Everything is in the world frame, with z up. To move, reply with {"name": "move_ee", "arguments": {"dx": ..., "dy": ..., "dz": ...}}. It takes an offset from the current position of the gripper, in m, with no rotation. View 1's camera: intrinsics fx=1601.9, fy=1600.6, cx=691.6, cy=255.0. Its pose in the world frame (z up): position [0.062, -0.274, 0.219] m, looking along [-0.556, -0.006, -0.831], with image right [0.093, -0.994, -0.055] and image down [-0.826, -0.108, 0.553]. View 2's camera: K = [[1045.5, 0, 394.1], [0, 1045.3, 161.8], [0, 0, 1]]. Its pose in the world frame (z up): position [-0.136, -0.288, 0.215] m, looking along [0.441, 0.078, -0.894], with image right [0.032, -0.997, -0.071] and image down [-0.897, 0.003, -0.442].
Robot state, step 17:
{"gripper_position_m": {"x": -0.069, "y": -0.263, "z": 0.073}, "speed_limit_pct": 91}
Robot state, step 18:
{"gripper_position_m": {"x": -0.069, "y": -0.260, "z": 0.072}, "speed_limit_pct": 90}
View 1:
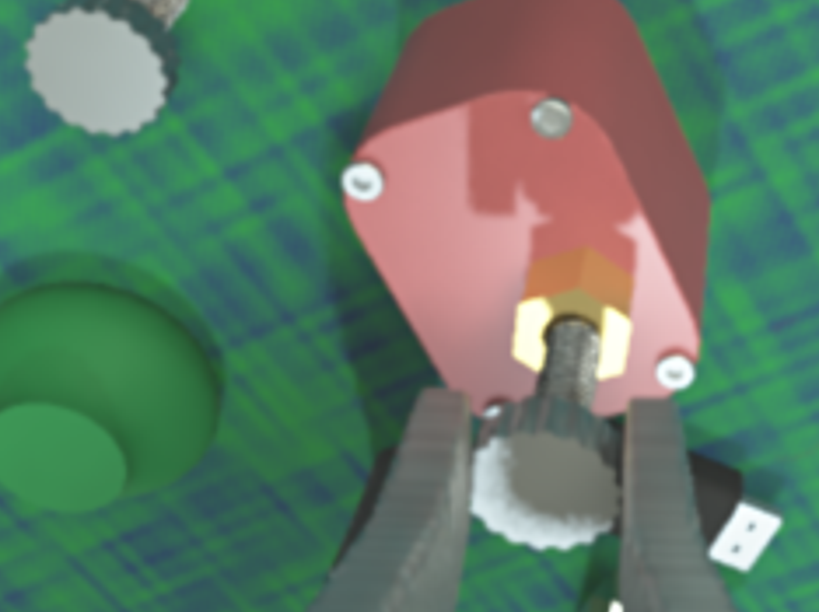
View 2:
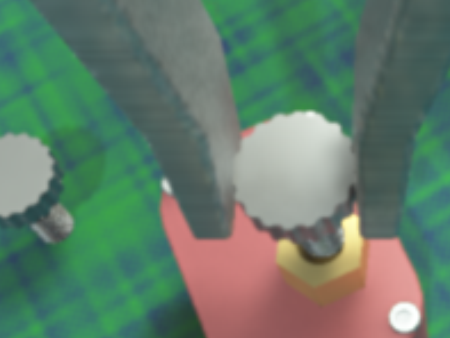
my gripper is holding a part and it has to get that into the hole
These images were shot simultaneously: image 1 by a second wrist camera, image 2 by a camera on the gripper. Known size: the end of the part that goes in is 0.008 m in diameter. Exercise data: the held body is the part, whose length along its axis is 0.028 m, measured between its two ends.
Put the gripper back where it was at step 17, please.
{"name": "move_ee", "arguments": {"dx": 0.000, "dy": -0.003, "dz": 0.001}}
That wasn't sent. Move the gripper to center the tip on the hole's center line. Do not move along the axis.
{"name": "move_ee", "arguments": {"dx": 0.000, "dy": 0.001, "dz": 0.000}}
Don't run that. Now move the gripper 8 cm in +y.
{"name": "move_ee", "arguments": {"dx": 0.000, "dy": 0.080, "dz": 0.000}}
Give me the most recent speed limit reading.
90%
